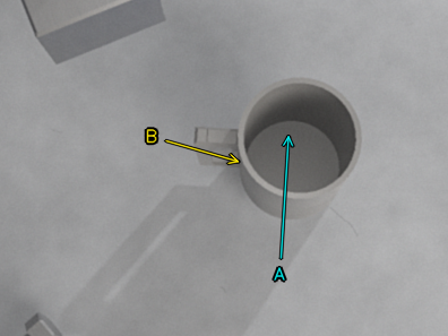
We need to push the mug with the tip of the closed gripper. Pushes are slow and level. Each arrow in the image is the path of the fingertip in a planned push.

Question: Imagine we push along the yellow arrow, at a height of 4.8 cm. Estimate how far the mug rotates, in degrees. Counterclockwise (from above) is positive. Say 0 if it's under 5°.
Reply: 19

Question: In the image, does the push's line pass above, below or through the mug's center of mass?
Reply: Below it

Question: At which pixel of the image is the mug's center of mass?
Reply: [285, 155]

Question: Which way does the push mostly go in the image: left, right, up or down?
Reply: right

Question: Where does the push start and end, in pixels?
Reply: From [165, 140] to [238, 161]
